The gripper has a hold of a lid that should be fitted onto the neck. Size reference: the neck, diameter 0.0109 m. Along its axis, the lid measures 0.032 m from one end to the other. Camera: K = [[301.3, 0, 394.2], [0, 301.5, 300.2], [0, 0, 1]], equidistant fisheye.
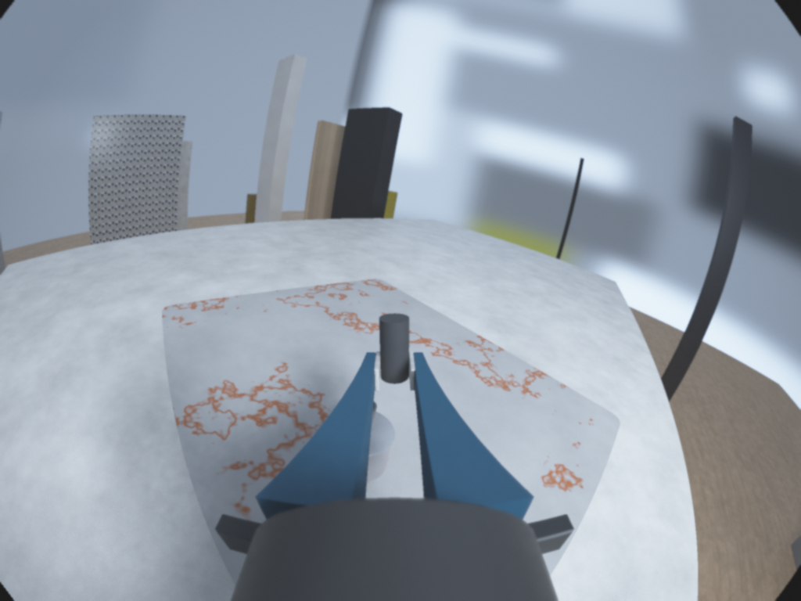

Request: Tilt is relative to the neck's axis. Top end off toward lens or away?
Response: away
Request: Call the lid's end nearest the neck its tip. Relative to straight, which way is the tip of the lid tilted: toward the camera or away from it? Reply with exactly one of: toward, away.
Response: toward
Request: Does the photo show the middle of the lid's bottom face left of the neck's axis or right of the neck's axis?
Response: right
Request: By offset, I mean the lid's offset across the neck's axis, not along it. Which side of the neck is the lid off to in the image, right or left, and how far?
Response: Right, 11.3 mm
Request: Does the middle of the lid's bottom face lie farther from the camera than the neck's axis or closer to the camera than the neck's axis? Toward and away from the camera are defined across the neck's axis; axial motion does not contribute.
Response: farther
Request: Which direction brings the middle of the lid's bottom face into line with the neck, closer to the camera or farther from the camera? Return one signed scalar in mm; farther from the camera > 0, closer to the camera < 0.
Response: -3.8
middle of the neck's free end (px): (366, 404)
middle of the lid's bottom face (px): (394, 377)
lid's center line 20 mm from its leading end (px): (394, 340)
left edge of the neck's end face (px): (356, 402)
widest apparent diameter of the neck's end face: 21 px
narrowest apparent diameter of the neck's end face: 14 px
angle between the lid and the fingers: 91°
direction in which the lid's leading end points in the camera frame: [0.01, 0.96, 0.27]
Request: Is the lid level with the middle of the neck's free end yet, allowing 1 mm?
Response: no
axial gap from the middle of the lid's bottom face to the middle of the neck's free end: 19.0 mm
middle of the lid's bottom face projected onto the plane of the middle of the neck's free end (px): (388, 404)
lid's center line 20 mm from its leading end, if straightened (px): (402, 343)
